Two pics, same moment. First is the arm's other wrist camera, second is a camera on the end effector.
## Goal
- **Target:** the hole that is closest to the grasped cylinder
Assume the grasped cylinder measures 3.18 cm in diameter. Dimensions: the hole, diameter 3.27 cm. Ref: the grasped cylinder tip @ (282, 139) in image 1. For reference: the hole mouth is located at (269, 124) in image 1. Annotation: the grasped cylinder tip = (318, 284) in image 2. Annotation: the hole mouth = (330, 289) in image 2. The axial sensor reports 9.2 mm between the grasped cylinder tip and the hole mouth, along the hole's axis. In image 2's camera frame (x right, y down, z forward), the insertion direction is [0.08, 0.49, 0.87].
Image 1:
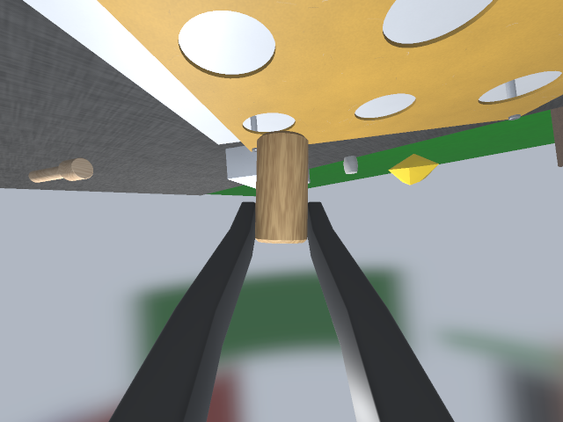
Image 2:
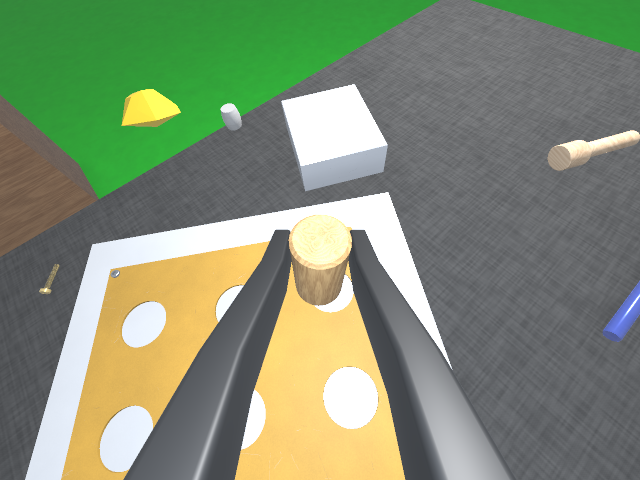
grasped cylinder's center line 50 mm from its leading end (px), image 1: (281, 219)
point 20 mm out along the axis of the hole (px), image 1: (271, 156)
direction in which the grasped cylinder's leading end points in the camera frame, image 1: [0.02, -1.00, 0.05]
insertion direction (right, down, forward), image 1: [-0.08, -1.00, 0.05]
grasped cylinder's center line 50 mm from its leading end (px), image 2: (320, 250)
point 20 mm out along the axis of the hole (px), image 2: (329, 279)
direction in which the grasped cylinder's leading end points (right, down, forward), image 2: [-0.02, 0.49, 0.87]
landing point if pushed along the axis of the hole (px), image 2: (319, 288)
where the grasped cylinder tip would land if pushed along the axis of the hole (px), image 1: (281, 124)

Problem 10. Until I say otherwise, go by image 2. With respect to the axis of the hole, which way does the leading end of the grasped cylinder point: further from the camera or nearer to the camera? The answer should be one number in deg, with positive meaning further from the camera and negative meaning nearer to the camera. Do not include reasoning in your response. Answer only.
+1

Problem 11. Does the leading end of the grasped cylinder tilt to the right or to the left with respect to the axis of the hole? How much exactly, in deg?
left, 5 degrees

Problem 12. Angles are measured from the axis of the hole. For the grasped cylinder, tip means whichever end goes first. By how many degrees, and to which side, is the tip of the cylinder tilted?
5° to the left

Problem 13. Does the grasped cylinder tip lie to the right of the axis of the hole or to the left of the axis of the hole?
left

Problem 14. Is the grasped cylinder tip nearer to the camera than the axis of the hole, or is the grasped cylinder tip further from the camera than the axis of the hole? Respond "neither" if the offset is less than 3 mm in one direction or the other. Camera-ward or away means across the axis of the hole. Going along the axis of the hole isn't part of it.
neither

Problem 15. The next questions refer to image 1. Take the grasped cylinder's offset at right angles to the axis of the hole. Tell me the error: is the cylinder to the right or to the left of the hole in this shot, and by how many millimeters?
To the right, 8 millimeters
